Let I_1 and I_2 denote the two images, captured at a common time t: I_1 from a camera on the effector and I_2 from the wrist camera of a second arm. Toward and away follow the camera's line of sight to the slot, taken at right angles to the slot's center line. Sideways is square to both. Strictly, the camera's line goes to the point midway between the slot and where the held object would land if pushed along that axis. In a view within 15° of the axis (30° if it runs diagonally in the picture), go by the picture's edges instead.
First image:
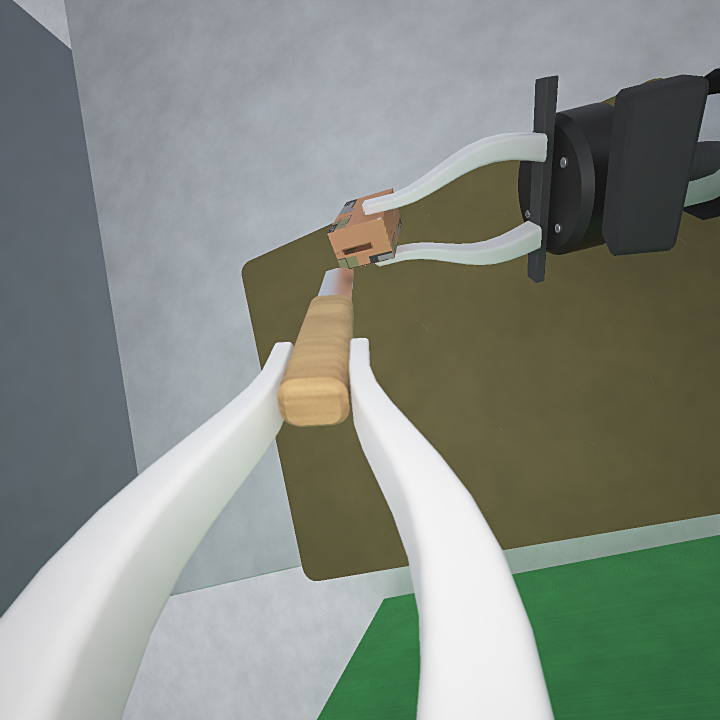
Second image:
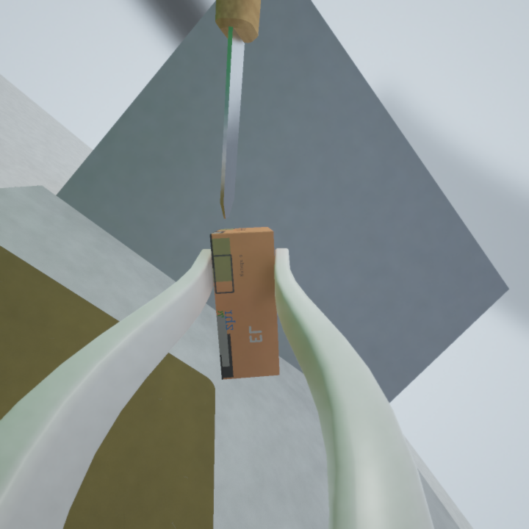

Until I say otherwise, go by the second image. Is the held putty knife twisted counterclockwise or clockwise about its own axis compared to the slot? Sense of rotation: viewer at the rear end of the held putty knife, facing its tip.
Clockwise
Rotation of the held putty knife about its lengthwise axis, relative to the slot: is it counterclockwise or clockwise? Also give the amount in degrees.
Clockwise, 14.1°
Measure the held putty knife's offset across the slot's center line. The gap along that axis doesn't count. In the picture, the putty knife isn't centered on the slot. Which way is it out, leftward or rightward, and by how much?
Leftward, 5.4 mm
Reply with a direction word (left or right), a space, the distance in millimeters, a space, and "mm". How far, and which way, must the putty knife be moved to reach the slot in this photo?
right 5.4 mm
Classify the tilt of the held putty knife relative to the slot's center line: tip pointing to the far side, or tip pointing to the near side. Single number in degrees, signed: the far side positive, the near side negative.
+12.8
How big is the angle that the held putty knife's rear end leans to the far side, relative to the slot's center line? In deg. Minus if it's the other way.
-12.8
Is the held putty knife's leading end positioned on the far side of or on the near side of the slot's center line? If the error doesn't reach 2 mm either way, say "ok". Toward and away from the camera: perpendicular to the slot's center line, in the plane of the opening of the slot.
Far side
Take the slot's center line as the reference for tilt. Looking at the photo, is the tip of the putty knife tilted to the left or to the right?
To the left.
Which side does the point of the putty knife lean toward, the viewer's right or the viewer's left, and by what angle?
The viewer's left, 7.5°
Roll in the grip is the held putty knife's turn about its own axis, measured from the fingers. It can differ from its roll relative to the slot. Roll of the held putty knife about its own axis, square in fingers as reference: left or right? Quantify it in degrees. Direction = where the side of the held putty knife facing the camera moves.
0.0°
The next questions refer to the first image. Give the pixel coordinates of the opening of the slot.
[357, 249]
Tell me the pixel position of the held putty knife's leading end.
[340, 268]
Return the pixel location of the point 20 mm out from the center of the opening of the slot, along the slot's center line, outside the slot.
[350, 265]
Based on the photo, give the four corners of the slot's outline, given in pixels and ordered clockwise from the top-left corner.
[342, 250], [370, 243], [372, 248], [344, 256]
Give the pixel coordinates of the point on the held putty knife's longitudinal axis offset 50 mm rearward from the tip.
[335, 295]
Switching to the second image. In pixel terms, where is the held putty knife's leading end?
[226, 217]
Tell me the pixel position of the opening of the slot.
[239, 229]
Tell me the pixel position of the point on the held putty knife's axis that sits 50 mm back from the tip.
[233, 95]
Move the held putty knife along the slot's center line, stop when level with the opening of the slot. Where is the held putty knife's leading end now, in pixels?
[227, 229]
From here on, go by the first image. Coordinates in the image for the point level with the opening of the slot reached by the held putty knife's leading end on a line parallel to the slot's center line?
[342, 264]
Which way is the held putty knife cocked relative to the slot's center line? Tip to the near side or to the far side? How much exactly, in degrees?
Far side, 14.4°
